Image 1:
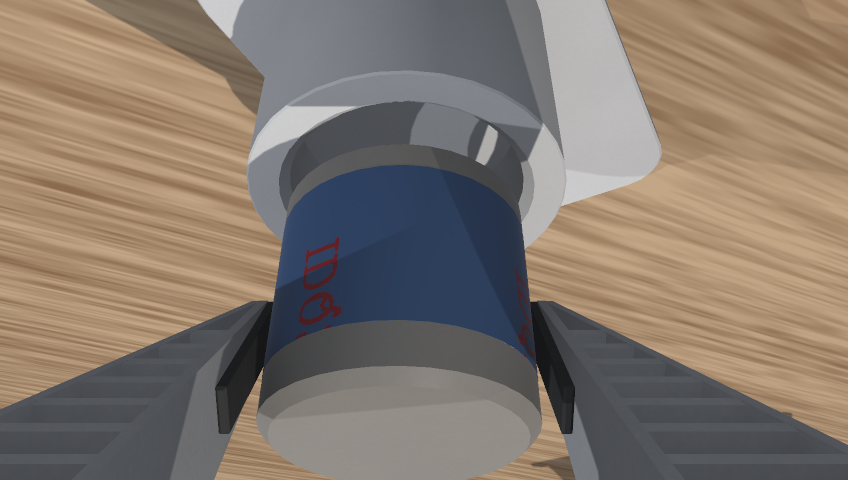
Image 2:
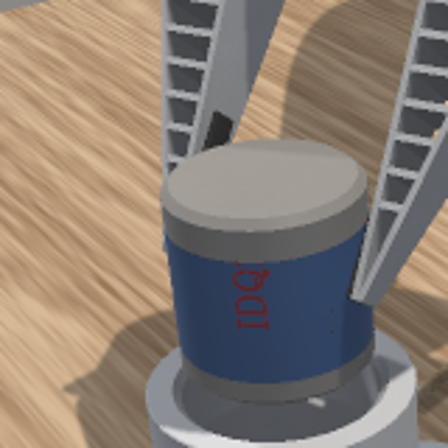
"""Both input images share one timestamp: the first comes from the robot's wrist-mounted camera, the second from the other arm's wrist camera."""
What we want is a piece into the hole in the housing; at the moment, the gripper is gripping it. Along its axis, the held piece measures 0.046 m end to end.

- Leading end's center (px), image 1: (404, 218)
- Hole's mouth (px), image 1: (407, 196)
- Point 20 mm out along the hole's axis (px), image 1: (405, 278)
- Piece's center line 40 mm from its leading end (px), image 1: (400, 408)
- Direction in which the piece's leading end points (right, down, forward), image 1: [0.00, -0.80, 0.60]
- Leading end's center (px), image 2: (279, 356)
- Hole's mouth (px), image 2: (280, 380)
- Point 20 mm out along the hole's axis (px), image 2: (274, 306)
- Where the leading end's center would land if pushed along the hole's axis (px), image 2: (281, 378)
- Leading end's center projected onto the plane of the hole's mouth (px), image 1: (404, 194)

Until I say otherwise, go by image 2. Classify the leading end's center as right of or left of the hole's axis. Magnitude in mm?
Right, 0.1 mm

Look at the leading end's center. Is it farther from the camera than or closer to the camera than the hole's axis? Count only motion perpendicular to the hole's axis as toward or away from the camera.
Farther
